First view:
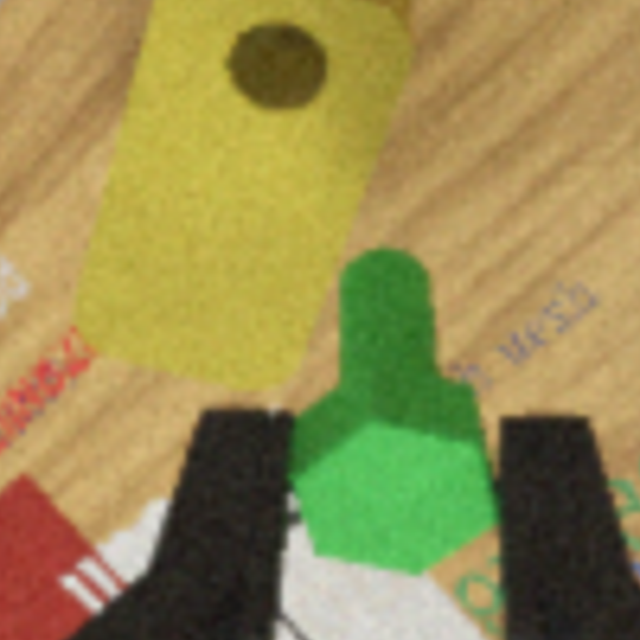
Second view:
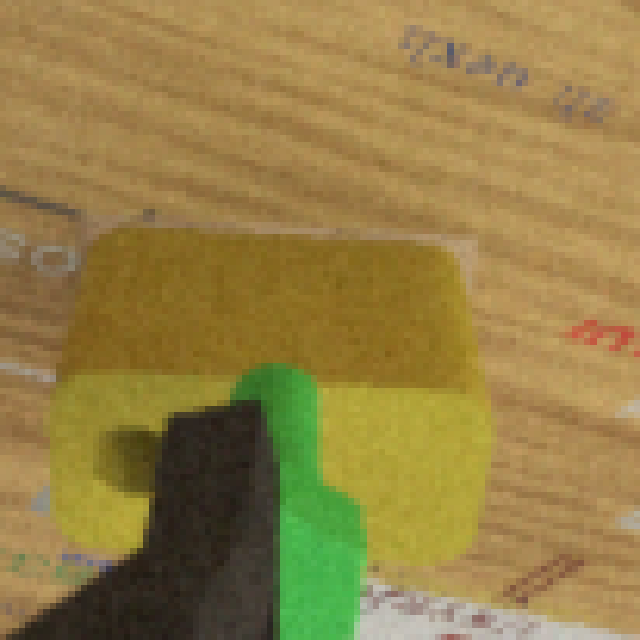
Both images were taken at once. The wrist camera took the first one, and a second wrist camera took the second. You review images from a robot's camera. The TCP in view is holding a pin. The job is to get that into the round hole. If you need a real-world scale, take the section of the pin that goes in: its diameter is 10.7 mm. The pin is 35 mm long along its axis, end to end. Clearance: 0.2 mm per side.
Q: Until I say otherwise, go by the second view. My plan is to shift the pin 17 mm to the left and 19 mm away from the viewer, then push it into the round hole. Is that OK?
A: Not yet. Swing the pin's tail end 2° away from the viewer, pivoting on its tip. Then make that move, and slide it straight in.
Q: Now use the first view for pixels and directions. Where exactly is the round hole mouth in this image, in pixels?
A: (277, 67)
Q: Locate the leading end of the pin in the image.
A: (384, 286)
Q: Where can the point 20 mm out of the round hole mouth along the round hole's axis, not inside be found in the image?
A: (262, 157)
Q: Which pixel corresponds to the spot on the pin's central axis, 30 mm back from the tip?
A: (394, 466)
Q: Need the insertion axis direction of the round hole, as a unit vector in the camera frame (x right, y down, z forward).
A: [-0.01, -0.52, 0.86]
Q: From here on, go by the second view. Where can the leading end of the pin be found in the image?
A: (275, 401)
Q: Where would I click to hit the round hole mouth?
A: (134, 463)
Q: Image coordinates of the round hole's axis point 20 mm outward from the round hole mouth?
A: (117, 565)
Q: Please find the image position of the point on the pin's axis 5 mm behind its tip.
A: (274, 425)
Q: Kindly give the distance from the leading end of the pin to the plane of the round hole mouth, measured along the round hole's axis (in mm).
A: 11 mm
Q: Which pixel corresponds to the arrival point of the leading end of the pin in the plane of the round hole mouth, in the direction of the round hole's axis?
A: (276, 352)
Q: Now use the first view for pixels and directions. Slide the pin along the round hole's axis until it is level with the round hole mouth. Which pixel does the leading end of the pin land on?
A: (385, 234)
